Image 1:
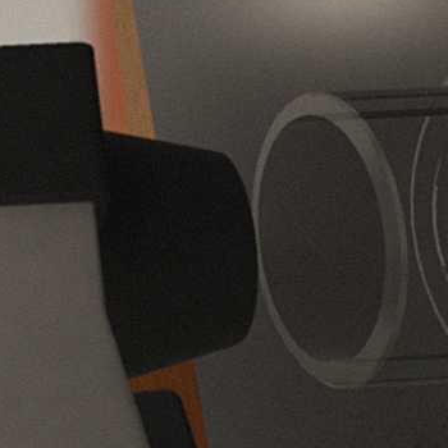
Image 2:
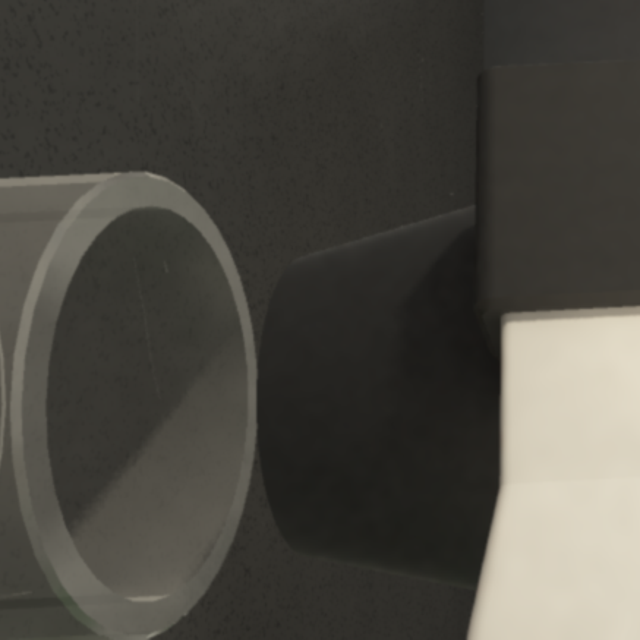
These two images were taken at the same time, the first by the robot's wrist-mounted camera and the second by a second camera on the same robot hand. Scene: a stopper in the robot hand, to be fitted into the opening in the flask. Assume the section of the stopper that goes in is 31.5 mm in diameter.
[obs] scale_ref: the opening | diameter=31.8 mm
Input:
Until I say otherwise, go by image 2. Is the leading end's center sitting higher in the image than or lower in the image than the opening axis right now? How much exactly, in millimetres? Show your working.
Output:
Leading end at x=315, y=403, opening at x=169, y=398
Gap along the axis ≈ 11.9 mm
Pushed straight in, it lands at x=171, y=410
Its miss has a component of 12.6 px down in the image
Scale that way ≈ 12.15 px/mm
Offset = 12.6 / 12.15 = 1.0 mm
Final answer: lower, 1.0 mm

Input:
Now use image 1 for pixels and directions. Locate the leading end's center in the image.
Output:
x=219, y=246

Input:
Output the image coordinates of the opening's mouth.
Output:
x=307, y=237

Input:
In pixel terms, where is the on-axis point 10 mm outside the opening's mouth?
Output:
x=231, y=241

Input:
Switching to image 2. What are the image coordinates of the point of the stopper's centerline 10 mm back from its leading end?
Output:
x=435, y=396

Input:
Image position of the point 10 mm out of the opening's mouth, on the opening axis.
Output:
x=291, y=391

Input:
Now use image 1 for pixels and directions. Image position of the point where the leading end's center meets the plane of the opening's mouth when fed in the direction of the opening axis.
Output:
x=311, y=242

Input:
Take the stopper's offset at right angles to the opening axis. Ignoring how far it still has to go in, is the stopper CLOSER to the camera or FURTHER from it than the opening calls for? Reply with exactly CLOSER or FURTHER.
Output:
CLOSER
